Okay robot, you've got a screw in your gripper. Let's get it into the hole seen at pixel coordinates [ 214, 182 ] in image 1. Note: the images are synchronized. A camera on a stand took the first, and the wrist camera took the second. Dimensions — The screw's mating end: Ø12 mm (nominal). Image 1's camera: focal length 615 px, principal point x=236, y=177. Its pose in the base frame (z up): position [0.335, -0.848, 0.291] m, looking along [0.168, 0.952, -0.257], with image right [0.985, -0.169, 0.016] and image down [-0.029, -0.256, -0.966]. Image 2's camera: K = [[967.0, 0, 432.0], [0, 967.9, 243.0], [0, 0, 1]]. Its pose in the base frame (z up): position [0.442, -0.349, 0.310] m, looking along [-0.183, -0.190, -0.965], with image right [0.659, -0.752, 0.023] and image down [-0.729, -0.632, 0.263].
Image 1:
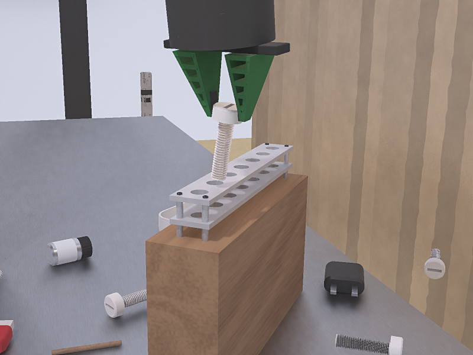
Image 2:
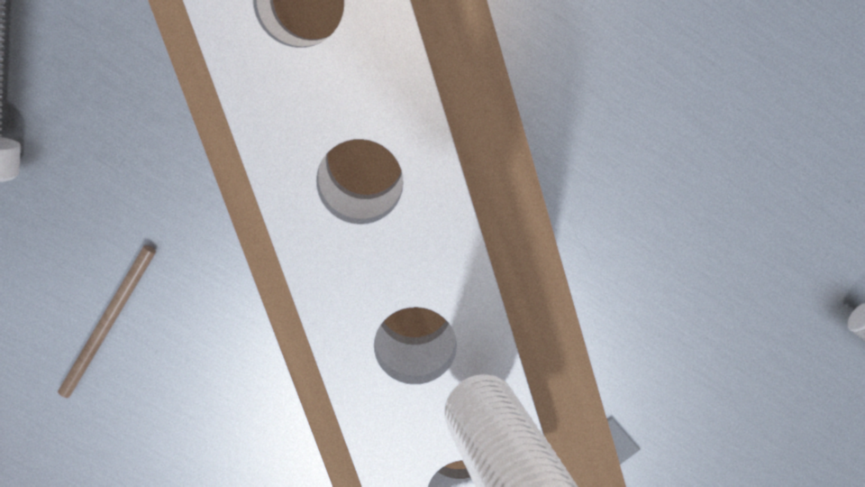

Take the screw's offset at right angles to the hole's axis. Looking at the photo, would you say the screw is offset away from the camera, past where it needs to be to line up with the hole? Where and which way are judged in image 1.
No
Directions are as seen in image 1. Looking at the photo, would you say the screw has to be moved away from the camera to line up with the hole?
Yes
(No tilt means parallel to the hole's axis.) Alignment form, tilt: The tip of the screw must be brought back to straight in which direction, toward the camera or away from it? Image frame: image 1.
The tip must be brought back 7° toward the camera.
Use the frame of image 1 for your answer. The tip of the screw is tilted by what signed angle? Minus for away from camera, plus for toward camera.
-7°
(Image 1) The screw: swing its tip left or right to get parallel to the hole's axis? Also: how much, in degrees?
right, 7°
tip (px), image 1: x=218, y=177
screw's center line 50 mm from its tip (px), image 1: x=227, y=115
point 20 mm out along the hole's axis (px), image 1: x=215, y=157
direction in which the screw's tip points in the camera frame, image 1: [-0.15, 0.92, 0.36]
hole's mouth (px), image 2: x=415, y=346
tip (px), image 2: x=479, y=407
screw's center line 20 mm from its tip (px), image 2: x=514, y=469
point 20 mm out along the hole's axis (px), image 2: x=416, y=397
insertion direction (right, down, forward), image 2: [-0.02, -0.26, 0.96]
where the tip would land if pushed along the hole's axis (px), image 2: x=476, y=389
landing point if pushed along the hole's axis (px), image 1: x=218, y=187
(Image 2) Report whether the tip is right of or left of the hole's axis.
right
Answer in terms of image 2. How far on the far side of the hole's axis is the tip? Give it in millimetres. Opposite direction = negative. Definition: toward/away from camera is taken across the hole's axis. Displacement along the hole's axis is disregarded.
8.5
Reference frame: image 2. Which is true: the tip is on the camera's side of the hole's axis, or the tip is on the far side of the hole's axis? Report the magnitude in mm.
far side, 8.5 mm
